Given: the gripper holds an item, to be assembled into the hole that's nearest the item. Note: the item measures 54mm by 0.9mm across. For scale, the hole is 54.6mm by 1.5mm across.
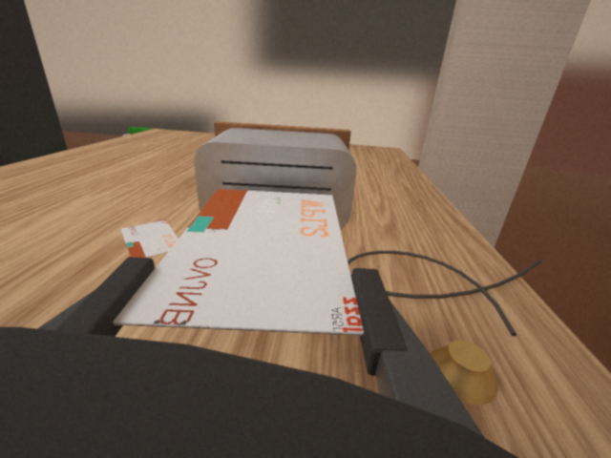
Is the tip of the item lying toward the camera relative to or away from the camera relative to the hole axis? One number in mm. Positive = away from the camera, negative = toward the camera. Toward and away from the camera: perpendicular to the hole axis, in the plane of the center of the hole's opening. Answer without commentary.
0.0

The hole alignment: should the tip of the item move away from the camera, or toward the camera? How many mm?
0.0 mm

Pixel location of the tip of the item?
[275, 192]

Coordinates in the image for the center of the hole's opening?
[277, 186]

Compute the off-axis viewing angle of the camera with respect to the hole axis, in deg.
19 deg

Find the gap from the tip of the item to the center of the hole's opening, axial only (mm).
9.7 mm

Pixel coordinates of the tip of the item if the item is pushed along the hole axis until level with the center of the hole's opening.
[277, 186]

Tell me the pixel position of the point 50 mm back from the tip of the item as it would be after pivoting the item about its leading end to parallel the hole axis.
[261, 244]
